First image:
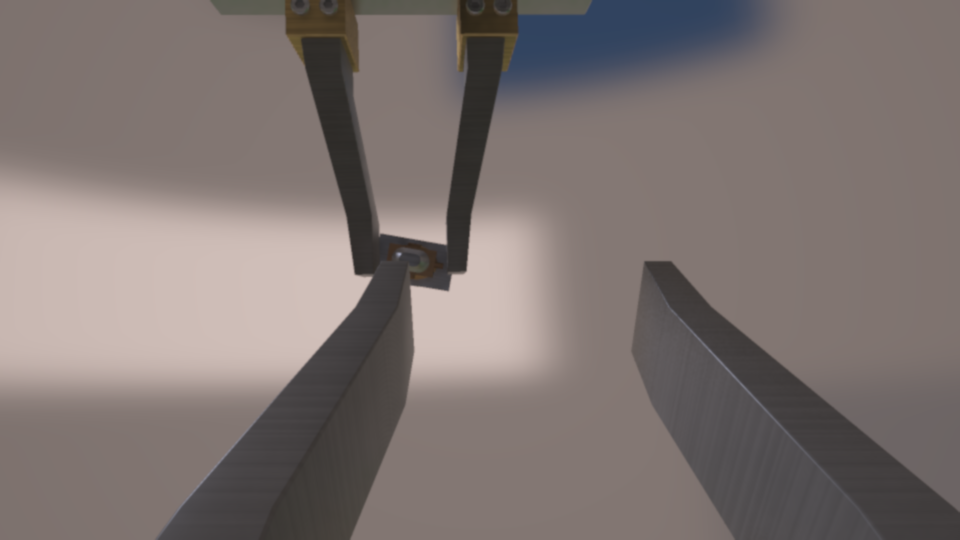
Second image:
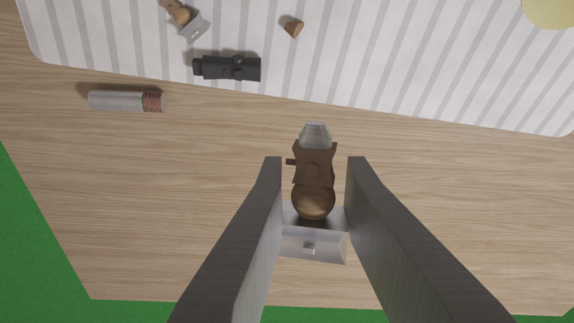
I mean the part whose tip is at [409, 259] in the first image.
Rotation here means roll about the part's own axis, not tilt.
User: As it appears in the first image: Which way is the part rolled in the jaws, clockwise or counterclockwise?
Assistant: clockwise

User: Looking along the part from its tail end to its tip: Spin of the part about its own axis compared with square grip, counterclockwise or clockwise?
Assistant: counterclockwise

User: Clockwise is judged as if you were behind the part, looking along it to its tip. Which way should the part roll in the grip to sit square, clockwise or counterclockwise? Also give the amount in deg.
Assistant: 11.5° clockwise

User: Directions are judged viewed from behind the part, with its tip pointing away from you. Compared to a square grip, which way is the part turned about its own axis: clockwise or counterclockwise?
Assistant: counterclockwise
